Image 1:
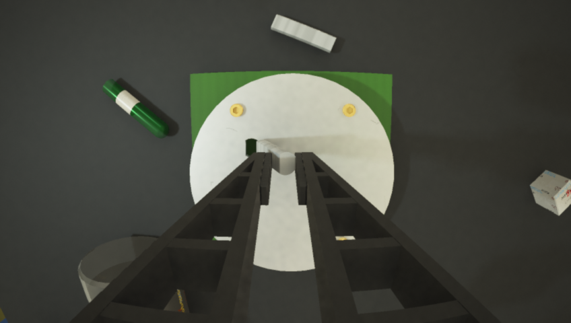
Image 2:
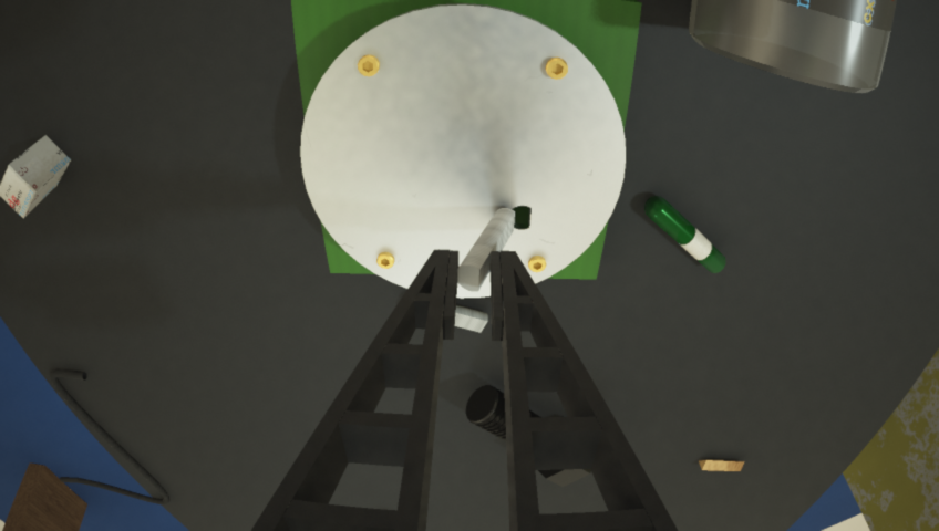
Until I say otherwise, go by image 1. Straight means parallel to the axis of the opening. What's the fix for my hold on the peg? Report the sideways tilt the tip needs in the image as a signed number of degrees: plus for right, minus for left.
20°
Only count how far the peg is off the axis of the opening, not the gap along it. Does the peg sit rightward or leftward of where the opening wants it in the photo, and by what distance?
Rightward, 4.8 mm
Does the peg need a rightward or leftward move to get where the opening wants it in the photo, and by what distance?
Leftward, 4.8 mm
